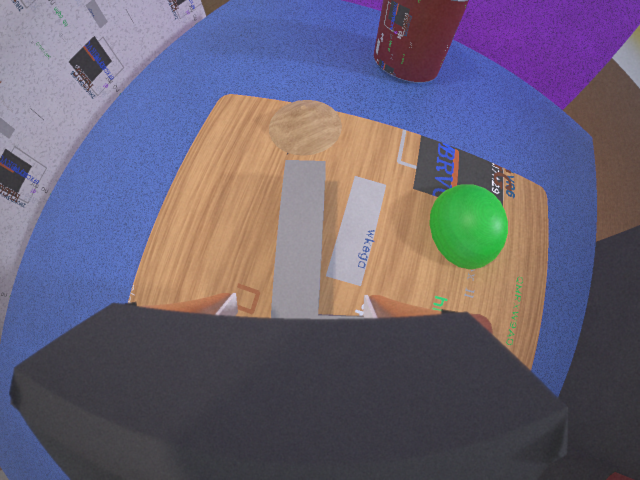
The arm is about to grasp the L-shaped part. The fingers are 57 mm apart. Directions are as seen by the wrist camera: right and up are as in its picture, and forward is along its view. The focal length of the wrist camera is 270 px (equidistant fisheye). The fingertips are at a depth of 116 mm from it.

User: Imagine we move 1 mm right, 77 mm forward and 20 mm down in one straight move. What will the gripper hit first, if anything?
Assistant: The L-shaped part

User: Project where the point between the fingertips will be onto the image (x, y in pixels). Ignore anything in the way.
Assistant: [308, 306]

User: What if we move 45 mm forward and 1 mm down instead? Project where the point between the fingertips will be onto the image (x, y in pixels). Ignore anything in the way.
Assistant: [304, 287]

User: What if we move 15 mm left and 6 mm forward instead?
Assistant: [269, 301]

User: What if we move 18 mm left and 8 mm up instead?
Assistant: [258, 287]

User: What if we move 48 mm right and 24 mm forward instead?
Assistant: [392, 292]

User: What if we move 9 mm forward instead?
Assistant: [300, 300]

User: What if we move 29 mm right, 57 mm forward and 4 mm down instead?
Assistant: [349, 289]

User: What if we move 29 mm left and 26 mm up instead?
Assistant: [234, 246]
